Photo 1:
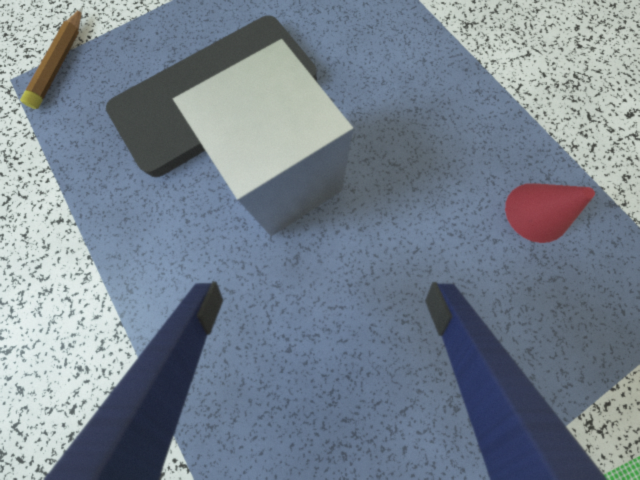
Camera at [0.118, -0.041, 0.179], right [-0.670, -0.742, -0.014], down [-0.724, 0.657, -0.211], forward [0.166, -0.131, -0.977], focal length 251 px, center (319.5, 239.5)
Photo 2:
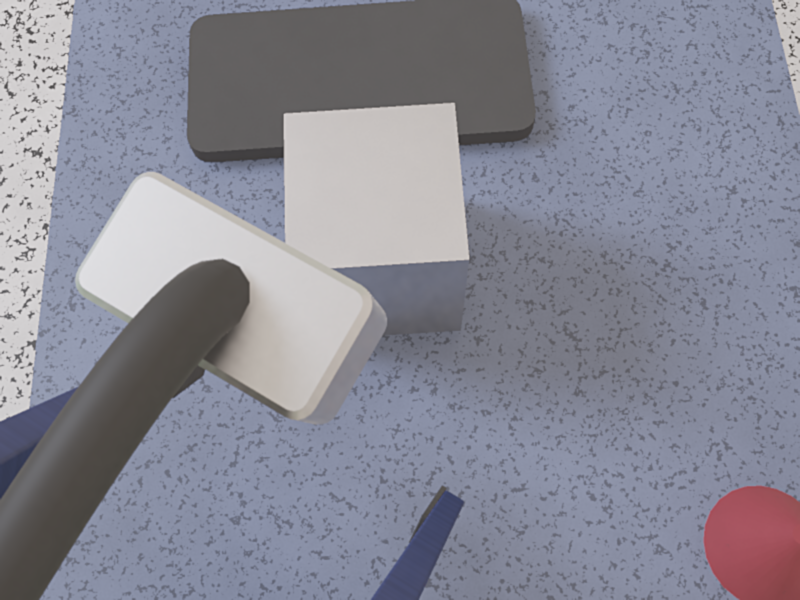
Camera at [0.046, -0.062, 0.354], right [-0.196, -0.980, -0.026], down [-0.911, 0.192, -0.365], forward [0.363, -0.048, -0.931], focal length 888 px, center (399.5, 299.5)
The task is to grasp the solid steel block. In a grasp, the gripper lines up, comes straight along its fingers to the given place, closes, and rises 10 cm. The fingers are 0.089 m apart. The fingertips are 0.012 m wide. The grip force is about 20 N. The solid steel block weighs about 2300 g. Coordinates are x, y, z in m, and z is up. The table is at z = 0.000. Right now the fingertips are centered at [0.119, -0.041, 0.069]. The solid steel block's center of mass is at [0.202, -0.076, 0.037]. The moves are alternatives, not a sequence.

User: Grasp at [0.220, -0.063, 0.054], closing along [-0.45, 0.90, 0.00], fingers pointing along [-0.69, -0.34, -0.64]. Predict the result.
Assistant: It slips out of the fingers as they lift.

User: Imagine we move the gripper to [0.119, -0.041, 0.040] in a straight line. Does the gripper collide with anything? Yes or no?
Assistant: No

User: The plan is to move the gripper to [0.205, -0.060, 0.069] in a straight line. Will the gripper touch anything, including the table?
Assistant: Yes.

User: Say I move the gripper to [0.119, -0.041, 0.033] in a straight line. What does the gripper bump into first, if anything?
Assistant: Nothing
